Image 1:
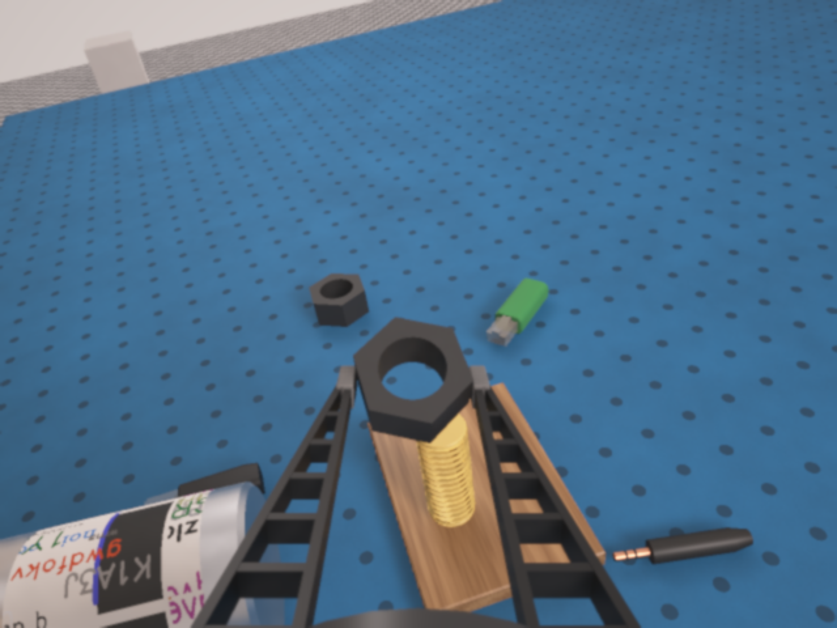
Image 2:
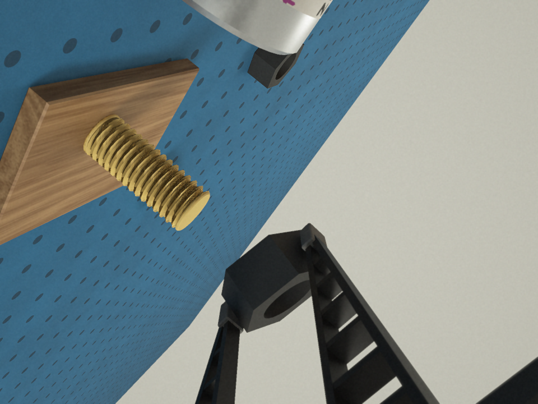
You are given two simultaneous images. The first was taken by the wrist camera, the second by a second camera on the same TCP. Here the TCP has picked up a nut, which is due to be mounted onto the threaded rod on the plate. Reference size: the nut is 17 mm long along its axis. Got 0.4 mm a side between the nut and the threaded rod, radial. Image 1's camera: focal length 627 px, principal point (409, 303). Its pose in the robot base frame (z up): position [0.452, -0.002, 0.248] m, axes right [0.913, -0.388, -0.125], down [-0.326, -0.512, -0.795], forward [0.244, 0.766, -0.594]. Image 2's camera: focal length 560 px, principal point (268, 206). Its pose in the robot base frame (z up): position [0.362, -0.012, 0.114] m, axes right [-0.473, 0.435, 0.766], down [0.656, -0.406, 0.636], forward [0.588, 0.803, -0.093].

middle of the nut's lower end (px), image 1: (412, 391)
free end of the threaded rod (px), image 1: (440, 427)
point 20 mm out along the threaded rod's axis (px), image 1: (434, 388)
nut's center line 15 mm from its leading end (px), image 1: (412, 370)
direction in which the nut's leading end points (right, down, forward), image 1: [0.00, 0.54, 0.84]
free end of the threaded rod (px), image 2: (194, 212)
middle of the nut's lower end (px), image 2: (261, 261)
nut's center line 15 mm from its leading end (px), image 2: (285, 294)
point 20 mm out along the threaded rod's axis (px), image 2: (233, 245)
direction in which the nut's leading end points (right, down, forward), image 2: [-0.56, -0.72, 0.40]
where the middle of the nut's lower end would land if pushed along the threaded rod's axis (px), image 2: (192, 203)
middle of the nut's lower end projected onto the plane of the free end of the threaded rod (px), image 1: (423, 456)
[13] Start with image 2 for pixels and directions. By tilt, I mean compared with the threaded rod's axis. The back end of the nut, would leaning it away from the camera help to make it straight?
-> Yes
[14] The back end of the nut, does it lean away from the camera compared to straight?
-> No
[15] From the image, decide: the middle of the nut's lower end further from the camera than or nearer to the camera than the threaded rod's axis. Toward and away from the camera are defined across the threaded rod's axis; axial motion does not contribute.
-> nearer
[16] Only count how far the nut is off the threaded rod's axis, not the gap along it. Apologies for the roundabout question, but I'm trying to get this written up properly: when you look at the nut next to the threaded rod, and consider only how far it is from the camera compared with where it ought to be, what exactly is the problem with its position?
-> It's too close to the camera
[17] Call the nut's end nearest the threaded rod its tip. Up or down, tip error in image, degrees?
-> Up 13°
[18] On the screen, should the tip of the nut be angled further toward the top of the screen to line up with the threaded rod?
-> No
